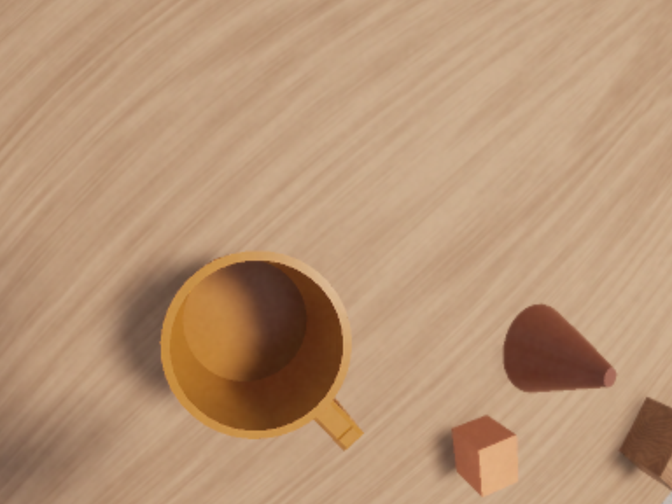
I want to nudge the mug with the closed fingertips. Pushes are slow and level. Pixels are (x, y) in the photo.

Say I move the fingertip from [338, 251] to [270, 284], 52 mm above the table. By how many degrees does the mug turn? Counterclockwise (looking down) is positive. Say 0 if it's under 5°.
23

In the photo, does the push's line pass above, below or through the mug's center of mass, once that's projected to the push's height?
Above it

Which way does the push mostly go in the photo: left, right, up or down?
left
